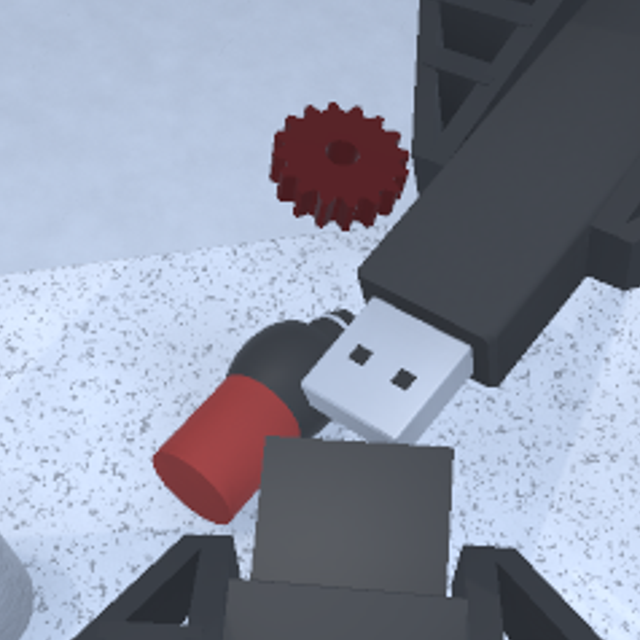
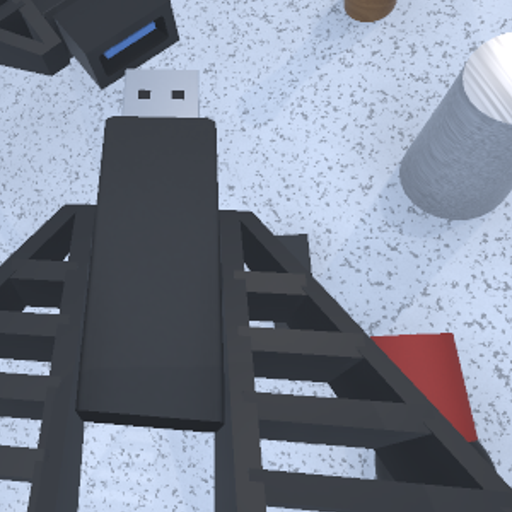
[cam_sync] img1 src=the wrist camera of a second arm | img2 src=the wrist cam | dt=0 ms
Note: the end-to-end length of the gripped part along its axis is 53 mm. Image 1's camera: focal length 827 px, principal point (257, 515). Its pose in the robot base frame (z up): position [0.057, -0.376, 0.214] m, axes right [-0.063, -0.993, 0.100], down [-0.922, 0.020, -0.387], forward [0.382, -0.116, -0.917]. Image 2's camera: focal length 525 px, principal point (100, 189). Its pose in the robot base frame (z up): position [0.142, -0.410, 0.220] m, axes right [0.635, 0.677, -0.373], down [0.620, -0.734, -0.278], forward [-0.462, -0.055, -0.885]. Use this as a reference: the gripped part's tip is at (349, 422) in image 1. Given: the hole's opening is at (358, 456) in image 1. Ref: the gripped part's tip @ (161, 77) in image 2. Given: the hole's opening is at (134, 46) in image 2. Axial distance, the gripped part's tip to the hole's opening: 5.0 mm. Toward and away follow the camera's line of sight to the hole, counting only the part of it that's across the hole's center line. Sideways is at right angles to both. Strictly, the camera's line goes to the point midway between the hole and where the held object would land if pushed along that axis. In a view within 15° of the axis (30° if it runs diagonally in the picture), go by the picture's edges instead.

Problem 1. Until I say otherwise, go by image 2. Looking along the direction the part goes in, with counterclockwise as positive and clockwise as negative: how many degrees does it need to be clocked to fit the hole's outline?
14°
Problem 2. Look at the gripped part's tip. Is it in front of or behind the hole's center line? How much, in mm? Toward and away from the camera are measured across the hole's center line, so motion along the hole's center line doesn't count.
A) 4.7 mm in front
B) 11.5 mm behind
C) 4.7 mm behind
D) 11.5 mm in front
C
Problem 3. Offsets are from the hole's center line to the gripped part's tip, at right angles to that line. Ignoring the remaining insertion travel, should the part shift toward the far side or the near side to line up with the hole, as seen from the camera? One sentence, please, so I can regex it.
It should shift toward the near side.
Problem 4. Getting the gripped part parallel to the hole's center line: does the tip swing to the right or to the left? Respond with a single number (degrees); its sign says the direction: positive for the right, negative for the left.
-32
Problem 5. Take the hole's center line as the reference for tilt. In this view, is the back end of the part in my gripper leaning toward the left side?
Yes
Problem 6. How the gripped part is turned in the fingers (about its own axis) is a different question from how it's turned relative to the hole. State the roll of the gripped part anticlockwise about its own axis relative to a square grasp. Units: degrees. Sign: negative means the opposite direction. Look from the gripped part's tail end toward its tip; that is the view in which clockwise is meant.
0
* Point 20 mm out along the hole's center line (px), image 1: (373, 260)
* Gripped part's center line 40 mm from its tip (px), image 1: (588, 133)
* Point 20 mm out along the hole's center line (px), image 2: (202, 116)
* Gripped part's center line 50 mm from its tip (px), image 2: (149, 390)
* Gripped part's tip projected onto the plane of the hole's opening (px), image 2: (146, 62)
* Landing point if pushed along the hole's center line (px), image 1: (345, 470)
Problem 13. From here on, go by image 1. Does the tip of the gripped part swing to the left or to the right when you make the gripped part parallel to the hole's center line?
Right
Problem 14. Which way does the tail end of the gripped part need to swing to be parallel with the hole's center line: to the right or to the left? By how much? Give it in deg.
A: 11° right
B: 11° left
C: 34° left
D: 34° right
C
